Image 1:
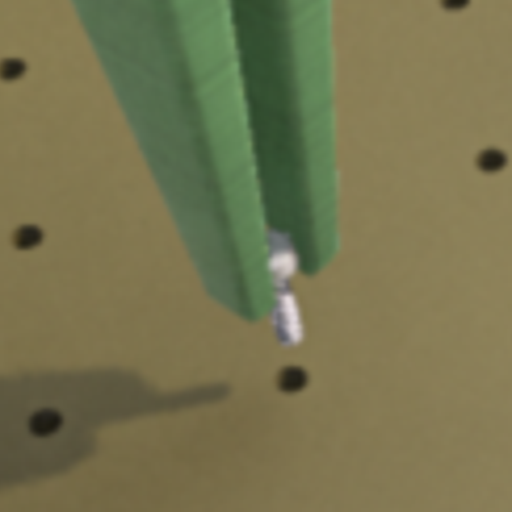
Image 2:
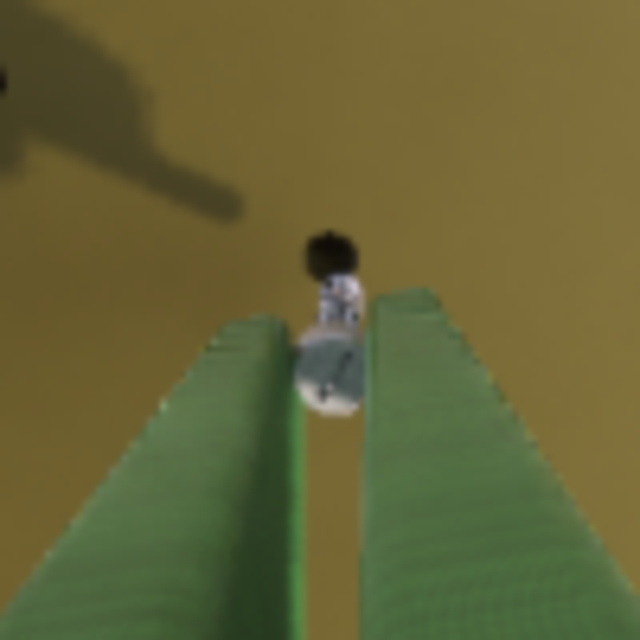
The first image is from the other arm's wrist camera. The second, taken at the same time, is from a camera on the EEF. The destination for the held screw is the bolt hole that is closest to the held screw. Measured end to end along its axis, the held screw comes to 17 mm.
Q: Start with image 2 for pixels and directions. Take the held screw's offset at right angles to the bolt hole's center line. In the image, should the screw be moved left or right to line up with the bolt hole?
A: Left
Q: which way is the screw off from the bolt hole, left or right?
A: right
